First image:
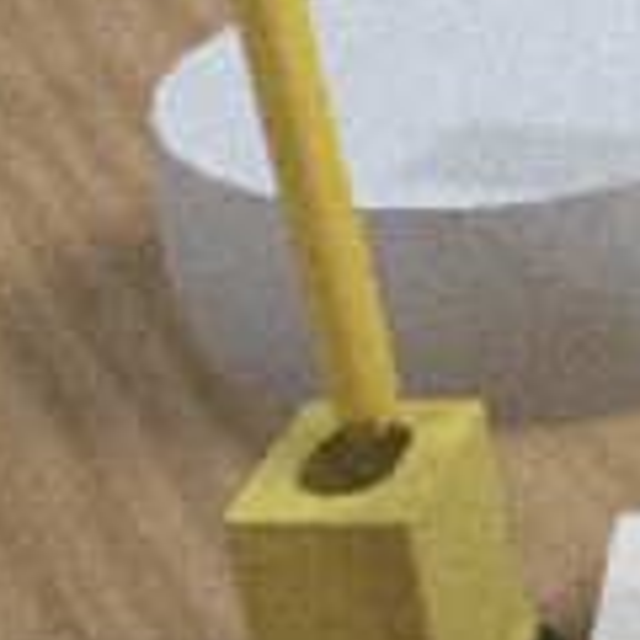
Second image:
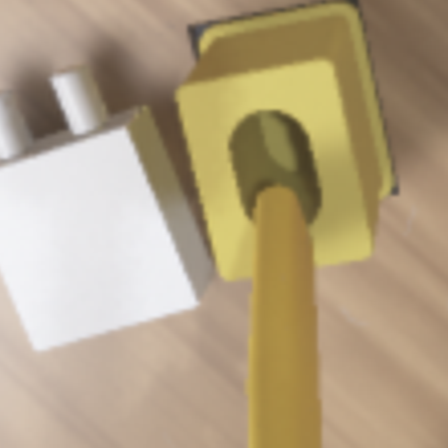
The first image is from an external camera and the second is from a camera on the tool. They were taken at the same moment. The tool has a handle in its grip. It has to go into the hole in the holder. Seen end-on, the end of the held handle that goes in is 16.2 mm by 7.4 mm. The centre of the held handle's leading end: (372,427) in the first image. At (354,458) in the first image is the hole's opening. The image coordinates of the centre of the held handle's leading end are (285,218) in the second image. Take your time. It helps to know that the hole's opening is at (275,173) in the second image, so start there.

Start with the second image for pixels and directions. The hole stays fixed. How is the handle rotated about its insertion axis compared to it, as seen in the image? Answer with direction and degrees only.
counterclockwise 5 degrees

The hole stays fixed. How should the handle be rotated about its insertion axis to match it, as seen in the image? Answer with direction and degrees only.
clockwise 5 degrees

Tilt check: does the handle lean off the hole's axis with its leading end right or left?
left

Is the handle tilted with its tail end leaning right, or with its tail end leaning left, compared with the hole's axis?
right

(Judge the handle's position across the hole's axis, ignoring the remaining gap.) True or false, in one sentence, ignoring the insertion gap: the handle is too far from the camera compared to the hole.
True, it is too far from the camera.

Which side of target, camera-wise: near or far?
Far.

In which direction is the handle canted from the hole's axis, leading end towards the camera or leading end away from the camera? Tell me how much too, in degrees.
towards, 2 degrees

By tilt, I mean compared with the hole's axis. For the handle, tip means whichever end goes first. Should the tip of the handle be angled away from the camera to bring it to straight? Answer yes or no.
yes

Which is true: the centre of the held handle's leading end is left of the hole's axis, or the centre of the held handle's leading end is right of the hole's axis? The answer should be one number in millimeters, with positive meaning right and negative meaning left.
4.1

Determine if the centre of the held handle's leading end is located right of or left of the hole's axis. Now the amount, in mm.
right, 4.1 mm
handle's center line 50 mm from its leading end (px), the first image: (291,94)
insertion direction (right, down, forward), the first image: [0.18, 0.92, 0.35]
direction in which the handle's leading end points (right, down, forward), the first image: [0.23, 0.95, 0.23]
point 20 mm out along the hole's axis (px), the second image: (260,213)
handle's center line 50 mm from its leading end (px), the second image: (285,368)
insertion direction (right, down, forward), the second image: [0.11, -0.23, 0.97]
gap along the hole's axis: 0.7 mm
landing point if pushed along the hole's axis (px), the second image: (285,217)
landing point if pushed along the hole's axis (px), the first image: (373,431)
